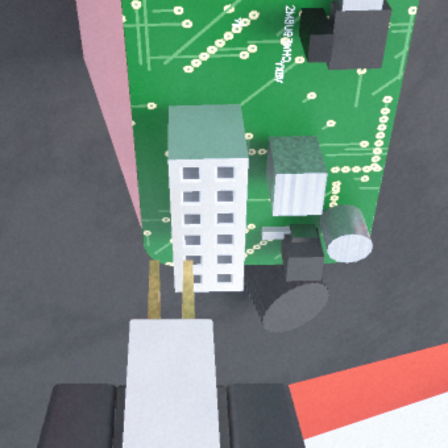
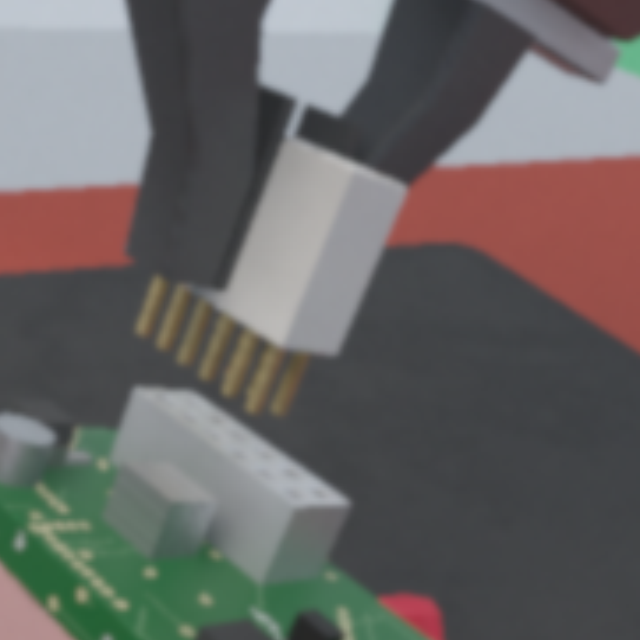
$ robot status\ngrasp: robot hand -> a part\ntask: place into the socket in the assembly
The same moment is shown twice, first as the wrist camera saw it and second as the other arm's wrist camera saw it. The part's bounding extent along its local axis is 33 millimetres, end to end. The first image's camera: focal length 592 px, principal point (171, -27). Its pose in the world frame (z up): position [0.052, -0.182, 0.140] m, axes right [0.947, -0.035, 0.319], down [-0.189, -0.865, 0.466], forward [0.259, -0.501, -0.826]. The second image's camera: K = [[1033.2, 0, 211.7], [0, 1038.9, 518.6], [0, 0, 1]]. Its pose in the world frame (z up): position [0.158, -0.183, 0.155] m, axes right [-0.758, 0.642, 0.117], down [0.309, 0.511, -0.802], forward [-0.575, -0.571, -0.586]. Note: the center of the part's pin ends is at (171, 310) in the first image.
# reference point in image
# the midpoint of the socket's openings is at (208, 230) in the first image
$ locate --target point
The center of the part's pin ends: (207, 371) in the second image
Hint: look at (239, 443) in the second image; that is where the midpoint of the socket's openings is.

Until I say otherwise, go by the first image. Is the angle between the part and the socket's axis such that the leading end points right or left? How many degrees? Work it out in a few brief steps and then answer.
Leading end at (171, 310)
10 mm back along its center line: (171, 377)
If it were straight, that would be at (171, 377)
The difference has a component of 0.0 px right
At about 6.68 px/mm, that's 0.0 / 6.68 = 0.0 mm
Its tail end leans asin(0.0 / 10) = 0° that way
So: 0°
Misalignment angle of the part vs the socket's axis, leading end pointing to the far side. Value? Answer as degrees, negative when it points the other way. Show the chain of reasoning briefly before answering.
Leading end at (171, 310)
10 mm back along its center line: (171, 377)
If it were straight, that would be at (171, 377)
The difference has a component of 0.0 px to the near side
At about 3.5 px/mm, that's 0.0 / 3.5 = 0.0 mm
Its tail end leans asin(0.0 / 10) = 0° that way
So: 0
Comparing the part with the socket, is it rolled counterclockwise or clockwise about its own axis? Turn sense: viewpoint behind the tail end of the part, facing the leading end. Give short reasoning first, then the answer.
Across its leading end, its midline runs from (151, 310) to (191, 310)
Matched to the socket, that would run from (151, 311) to (191, 310)
So it's rolled about 2° clockwise
So: clockwise
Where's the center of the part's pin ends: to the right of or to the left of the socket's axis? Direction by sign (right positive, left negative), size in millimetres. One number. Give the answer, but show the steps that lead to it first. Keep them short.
Leading end at (171, 310), socket at (208, 230)
Gap along the axis ≈ 3.5 mm
Pushed straight in, it lands at (171, 290)
Its miss has a component of 38.9 px left
Scale that way ≈ 6.14 px/mm
Offset = 38.9 / 6.14 = 6.3 mm
So: -6.3
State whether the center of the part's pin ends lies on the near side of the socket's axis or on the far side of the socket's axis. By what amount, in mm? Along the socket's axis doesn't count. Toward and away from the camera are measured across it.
far side, 15.3 mm
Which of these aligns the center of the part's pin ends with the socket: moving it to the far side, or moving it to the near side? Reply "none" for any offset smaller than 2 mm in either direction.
near side
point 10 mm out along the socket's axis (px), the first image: (212, 292)
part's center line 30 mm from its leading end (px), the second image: (287, 164)
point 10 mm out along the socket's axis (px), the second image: (267, 374)
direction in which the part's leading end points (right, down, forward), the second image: [-0.35, 0.86, 0.37]
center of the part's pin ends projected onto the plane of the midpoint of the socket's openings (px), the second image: (199, 394)
